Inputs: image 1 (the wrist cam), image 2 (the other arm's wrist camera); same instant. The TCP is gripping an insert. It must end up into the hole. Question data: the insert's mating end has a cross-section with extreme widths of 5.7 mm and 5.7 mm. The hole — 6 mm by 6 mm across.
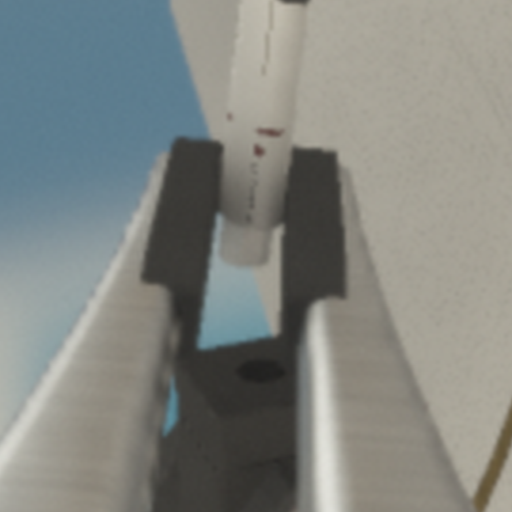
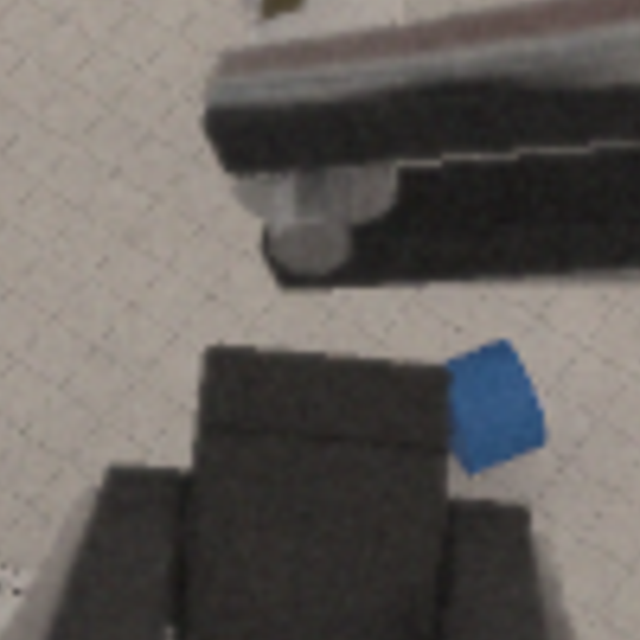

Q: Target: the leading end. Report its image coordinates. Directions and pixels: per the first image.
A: x=243, y=259
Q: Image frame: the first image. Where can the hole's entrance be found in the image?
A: x=261, y=370
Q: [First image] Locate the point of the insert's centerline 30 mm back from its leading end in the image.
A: x=273, y=7
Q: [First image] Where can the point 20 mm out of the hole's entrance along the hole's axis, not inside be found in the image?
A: x=257, y=214
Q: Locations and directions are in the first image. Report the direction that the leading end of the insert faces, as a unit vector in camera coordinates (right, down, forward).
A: [-0.12, 0.96, 0.24]
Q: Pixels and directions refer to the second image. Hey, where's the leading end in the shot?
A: x=309, y=248
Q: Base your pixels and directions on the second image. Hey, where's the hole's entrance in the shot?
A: x=321, y=415
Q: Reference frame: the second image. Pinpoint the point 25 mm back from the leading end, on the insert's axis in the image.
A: x=326, y=30
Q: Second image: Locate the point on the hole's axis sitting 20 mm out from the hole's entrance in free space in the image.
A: x=338, y=194
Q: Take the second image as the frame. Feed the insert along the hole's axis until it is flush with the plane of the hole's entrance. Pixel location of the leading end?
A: x=296, y=404
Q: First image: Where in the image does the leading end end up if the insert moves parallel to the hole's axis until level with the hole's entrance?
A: x=246, y=365
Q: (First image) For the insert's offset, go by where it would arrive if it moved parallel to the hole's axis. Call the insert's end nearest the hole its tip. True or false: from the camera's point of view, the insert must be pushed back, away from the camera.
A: False
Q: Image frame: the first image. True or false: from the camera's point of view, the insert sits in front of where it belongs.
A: False
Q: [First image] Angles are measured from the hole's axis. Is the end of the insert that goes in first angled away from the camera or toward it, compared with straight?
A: toward
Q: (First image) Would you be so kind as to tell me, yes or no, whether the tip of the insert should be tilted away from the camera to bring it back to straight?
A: Yes
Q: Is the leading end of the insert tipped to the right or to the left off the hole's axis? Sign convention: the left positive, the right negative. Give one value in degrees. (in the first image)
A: 7.9
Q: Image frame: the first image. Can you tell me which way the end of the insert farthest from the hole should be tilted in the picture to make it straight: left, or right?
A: Left
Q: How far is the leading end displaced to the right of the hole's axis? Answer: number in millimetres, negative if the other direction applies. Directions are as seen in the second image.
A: -1.9
